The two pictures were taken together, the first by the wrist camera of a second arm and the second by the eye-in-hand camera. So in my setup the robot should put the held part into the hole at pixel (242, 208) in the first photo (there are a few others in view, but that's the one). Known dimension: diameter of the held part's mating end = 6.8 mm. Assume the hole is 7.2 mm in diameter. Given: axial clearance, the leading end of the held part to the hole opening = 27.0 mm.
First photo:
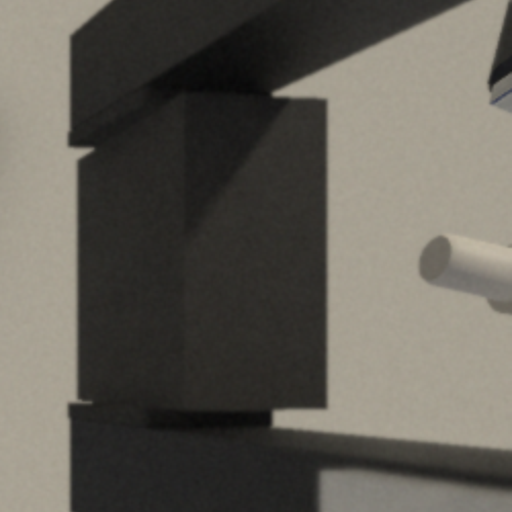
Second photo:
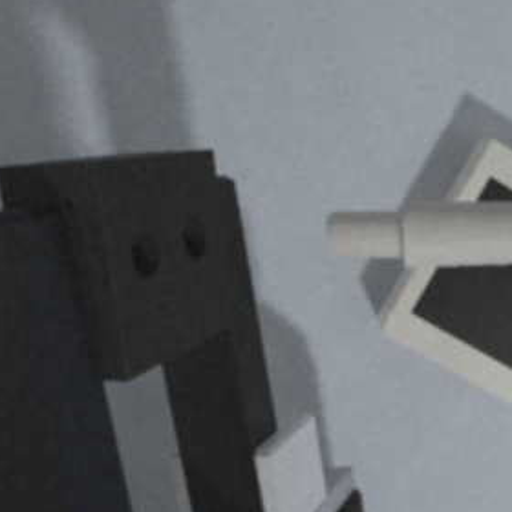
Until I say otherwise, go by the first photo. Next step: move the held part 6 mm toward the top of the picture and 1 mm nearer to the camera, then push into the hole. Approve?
No. Tilt the held part's back end 11 degrees toward the top of the picture and 4 degrees further from the camera, pivoting on its tip. Then make that move, and push it straight in.
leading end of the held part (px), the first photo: (434, 258)
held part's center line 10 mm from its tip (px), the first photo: (506, 274)
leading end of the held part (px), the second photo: (329, 234)
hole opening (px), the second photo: (146, 254)
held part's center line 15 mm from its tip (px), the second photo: (431, 233)
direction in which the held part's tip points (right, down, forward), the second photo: [-1.00, 0.01, 0.03]
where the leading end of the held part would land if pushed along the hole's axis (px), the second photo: (165, 238)
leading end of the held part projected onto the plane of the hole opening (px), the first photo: (235, 255)
